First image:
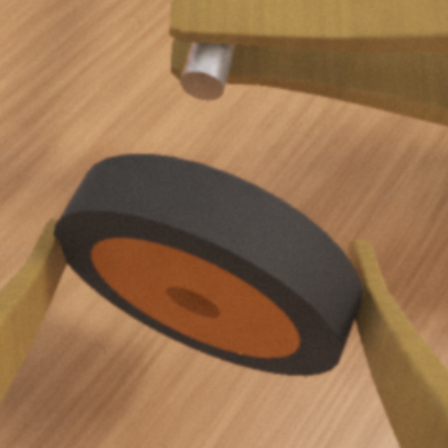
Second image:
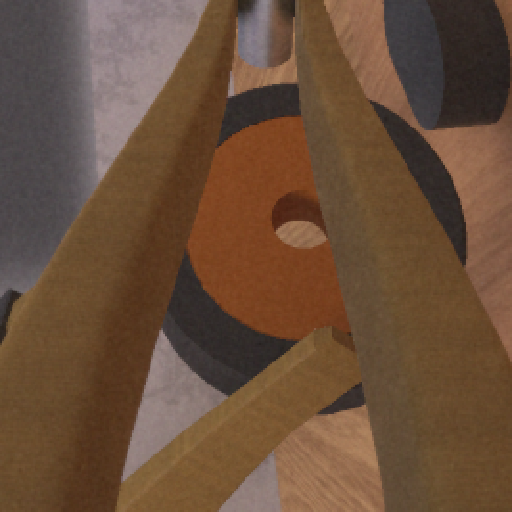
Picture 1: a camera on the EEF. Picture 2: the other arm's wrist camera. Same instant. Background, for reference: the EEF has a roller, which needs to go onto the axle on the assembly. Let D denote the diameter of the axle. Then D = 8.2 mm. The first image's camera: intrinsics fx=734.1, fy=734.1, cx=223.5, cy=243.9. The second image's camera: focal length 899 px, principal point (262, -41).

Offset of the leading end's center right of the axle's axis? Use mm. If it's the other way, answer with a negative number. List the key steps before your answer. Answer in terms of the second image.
Leading end at (303, 218), axle at (265, 48)
Gap along the axis ≈ 27.2 mm
Pushed straight on, it lands at (312, 99)
Its miss has a component of 50.1 px right
Scale that way ≈ 7.02 px/mm
Offset = 50.1 / 7.02 = 7.1 mm
Answer: 7.1
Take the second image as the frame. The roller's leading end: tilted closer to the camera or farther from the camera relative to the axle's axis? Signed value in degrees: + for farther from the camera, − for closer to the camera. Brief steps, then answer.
Leading end at (303, 218)
10 mm back along its center line: (300, 245)
If it were straight, that would be at (300, 255)
The difference has a component of 9.7 px farther from the camera
At about 5.29 px/mm, that's 9.7 / 5.29 = 1.8 mm
Its tail end leans asin(1.8 / 10) = 10° that way, so its leading end points closer to the camera
Answer: -10
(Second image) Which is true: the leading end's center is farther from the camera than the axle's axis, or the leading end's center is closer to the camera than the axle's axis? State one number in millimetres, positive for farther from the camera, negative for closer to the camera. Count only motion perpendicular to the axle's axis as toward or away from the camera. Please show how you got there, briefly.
The second image: leading end at (303, 218), axle at (265, 48)
The first image: leading end at (220, 246), axle at (202, 86)
Let g be the gap along the axis, d the offset away from the second image's camera, and s the offset to the right in the second image
s ≈ 7.1 mm
In the second image it looks 26.4 mm out along the axis: 0.72 g - 0.69 d + 0.03 s = 26.4
In the first image it looks 10.7 mm across the axis (right is positive): -0.98 d + 0.19 s = 10.7
Solving: g = 27.2 mm, d = -9.5 mm
Answer: -9.5
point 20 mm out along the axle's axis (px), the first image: (174, 179)
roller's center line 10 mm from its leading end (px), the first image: (196, 295)
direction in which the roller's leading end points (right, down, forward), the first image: [0.39, -0.82, 0.41]
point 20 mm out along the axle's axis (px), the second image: (262, 138)
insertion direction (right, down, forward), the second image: [0.02, -0.78, -0.62]
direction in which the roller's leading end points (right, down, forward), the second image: [0.01, -0.66, -0.75]
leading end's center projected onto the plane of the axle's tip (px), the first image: (251, 119)
